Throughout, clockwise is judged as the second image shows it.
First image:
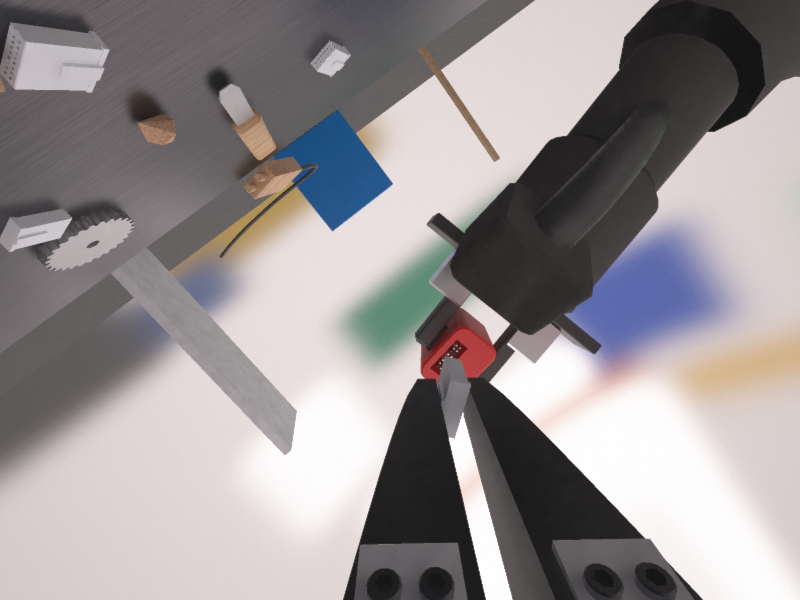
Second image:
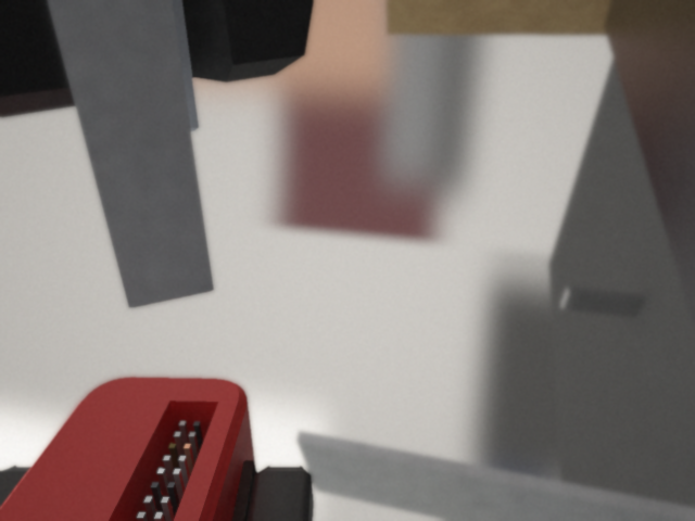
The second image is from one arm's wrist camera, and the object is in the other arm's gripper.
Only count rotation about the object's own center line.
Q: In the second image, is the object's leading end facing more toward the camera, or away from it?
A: away
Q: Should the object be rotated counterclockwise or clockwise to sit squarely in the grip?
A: counterclockwise
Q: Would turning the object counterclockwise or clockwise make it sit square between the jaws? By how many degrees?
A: 14.7° counterclockwise
